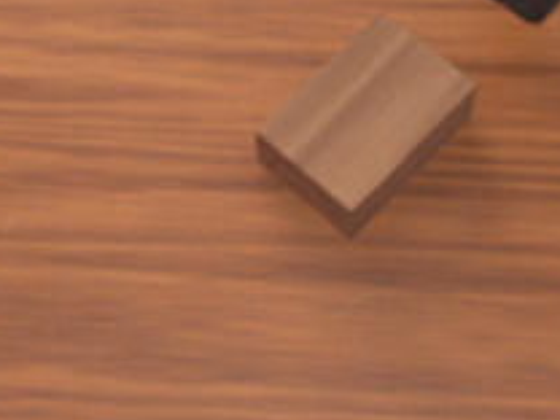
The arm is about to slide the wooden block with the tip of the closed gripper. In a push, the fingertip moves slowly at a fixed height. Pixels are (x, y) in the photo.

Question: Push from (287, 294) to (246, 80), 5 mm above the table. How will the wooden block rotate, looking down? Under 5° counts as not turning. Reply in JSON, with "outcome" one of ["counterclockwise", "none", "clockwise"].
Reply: {"outcome": "clockwise"}
